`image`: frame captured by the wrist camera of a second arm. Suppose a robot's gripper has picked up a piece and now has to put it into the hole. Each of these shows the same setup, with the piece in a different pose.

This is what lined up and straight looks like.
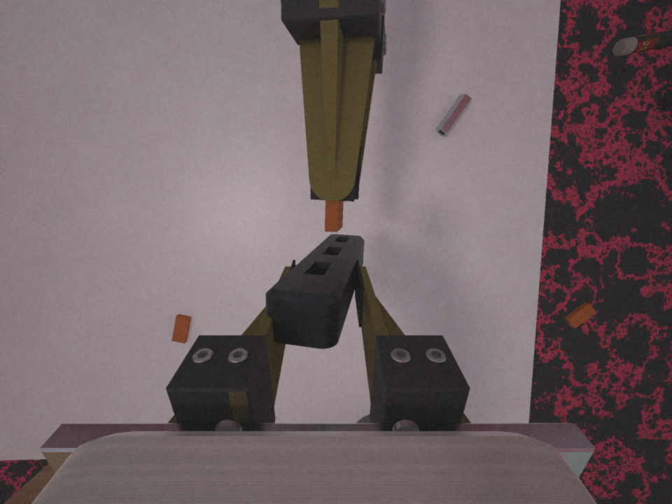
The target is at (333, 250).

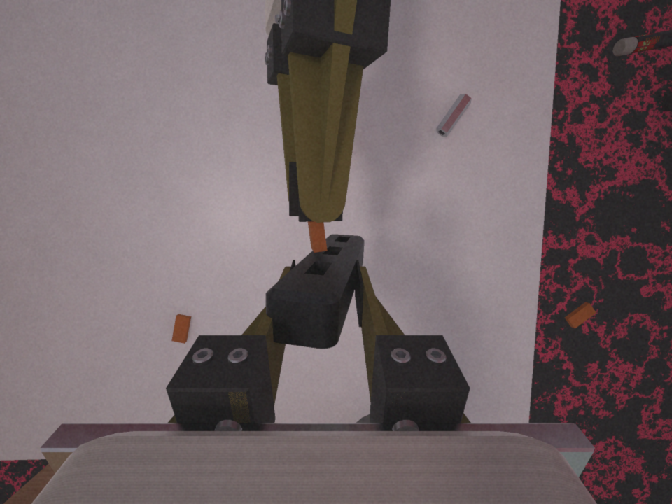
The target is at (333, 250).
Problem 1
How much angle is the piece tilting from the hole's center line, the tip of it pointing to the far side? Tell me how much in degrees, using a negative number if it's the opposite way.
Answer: -5
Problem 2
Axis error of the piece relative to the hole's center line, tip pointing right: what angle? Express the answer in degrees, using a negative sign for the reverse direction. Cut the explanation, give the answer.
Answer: 9
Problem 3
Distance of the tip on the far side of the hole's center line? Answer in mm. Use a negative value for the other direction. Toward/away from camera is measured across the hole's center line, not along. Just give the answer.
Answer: -6.4
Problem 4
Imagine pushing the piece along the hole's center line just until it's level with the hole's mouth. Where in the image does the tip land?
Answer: (318, 253)
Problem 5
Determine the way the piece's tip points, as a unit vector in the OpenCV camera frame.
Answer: [0.12, 0.98, 0.16]
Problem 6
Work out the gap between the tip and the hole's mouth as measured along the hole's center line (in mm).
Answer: 1.9 mm

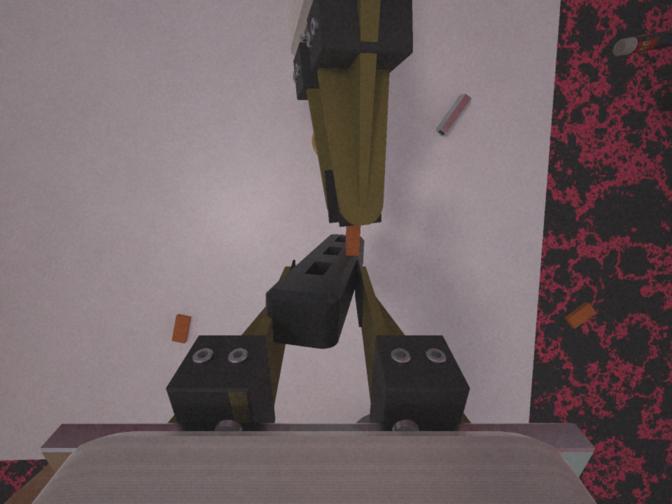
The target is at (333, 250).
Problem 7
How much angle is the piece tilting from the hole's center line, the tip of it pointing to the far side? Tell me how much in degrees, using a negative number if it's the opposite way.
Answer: 0
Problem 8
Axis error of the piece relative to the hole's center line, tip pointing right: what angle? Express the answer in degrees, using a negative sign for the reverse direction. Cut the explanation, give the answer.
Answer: 0
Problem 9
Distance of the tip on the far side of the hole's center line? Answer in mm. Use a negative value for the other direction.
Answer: -1.2
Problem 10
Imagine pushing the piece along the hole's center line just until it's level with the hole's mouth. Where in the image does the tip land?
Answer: (351, 252)
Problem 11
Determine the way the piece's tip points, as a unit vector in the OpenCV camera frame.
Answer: [-0.03, 0.97, 0.24]
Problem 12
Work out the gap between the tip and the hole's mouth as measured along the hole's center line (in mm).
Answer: 0.2 mm

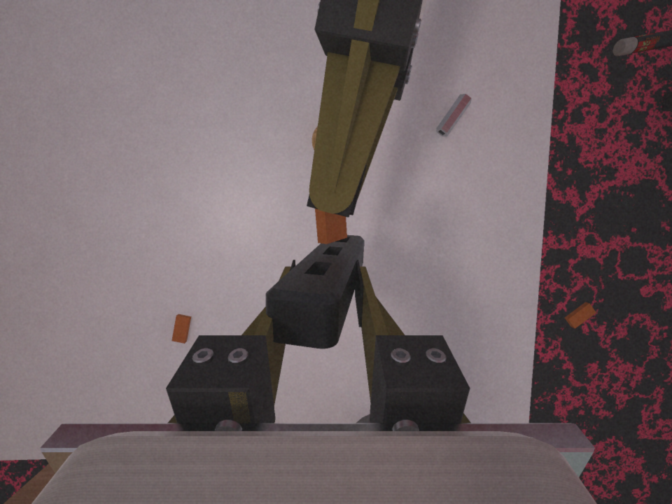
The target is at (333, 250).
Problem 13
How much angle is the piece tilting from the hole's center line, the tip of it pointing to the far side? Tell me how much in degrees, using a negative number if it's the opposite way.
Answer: 0
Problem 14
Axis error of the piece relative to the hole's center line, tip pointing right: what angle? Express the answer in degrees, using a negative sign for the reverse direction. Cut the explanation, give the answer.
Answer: 6
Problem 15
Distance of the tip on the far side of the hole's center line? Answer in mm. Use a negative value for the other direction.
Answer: 0.4
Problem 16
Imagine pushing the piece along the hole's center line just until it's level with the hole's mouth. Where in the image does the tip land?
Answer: (332, 250)
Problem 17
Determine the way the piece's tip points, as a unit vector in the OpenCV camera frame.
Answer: [0.07, 0.97, 0.24]
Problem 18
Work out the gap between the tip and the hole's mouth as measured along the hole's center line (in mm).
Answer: 4.8 mm

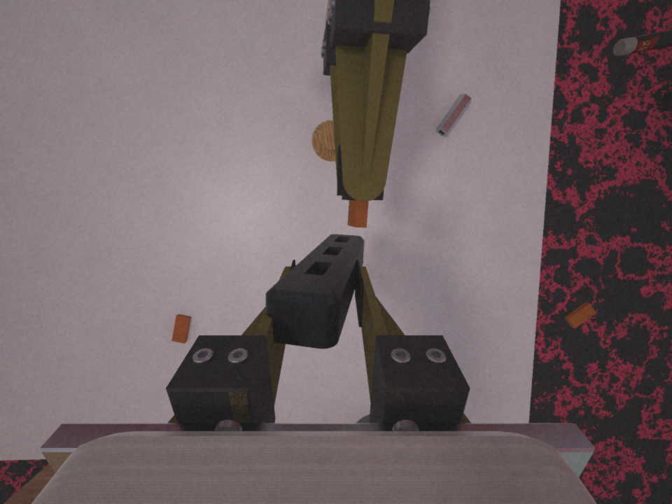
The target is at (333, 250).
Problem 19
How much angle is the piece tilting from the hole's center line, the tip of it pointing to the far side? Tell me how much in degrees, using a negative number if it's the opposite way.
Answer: -6
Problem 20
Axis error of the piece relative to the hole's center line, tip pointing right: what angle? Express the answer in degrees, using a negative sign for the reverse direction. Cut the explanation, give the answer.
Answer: -1
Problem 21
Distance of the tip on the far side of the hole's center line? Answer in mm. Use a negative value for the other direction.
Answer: 7.7
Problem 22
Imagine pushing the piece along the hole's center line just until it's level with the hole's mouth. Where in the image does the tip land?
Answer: (355, 247)
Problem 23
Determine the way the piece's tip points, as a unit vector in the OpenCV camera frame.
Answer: [-0.06, 0.99, 0.14]
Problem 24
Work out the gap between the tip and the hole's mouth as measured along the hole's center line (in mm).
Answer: 10.5 mm

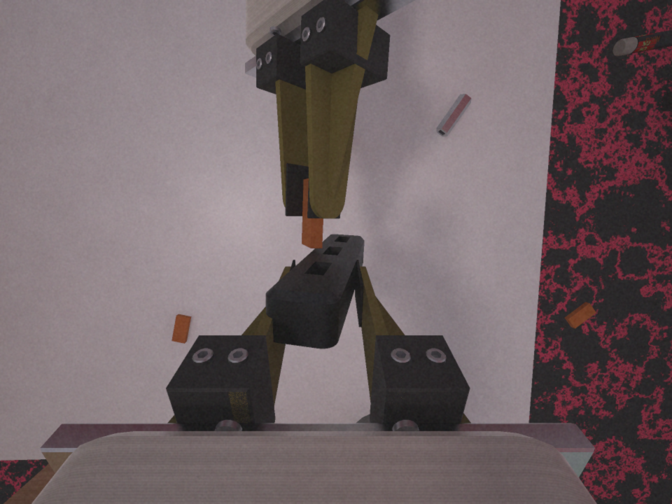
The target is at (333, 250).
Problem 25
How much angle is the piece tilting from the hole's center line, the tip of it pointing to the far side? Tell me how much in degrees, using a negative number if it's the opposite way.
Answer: -5
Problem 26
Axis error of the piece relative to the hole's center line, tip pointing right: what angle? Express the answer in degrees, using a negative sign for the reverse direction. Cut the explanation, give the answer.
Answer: -1
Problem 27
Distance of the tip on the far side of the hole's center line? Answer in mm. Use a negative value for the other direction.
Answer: 2.7
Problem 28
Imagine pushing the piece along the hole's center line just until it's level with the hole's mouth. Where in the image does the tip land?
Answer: (311, 248)
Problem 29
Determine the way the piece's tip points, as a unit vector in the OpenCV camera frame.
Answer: [-0.05, 0.99, 0.15]
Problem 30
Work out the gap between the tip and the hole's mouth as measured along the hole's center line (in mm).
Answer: 1.3 mm

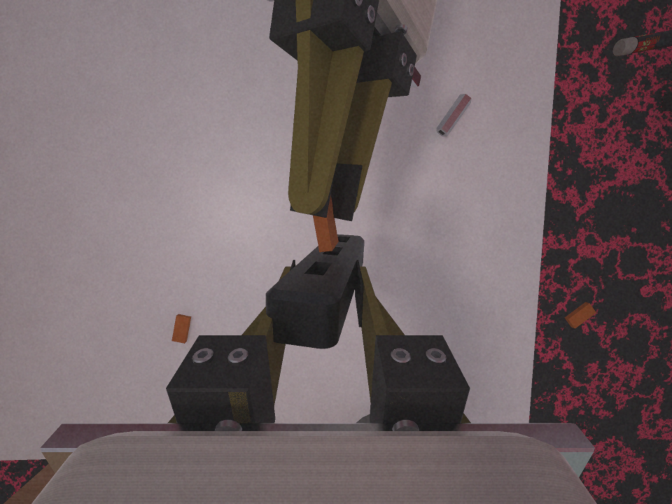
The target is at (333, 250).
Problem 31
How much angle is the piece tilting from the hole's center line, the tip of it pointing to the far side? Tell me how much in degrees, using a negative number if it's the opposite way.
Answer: 1
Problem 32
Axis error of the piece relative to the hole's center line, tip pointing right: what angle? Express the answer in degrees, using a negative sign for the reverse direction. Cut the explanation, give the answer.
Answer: 11
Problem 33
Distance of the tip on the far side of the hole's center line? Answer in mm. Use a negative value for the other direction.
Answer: -6.8
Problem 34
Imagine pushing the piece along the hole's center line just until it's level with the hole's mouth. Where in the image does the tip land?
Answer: (329, 254)
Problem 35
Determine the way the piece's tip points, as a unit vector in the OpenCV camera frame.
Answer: [0.16, 0.95, 0.25]
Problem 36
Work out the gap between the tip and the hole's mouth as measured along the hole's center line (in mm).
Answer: 3.3 mm

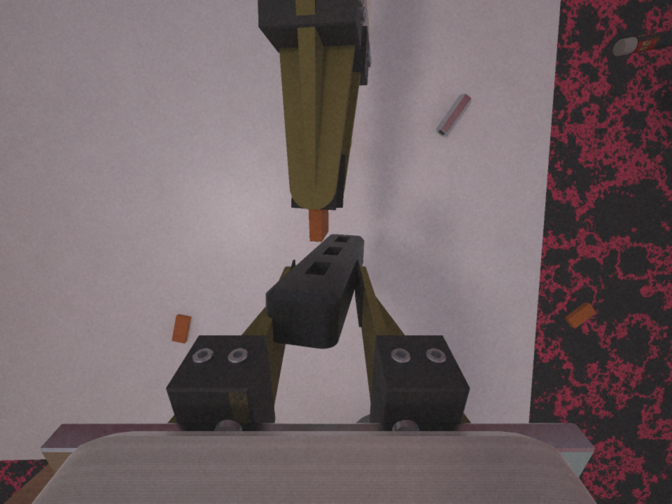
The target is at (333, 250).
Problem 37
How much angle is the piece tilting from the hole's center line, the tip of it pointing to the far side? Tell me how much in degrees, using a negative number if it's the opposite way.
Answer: 8
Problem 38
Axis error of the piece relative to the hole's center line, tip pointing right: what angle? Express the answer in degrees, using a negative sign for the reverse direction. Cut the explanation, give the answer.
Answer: 2
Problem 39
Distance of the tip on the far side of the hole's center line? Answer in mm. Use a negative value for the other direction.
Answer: 1.3
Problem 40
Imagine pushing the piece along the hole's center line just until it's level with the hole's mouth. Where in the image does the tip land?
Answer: (319, 249)
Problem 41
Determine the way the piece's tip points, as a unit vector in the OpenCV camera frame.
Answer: [0.01, 0.93, 0.38]
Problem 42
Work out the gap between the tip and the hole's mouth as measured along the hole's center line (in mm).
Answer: 6.3 mm
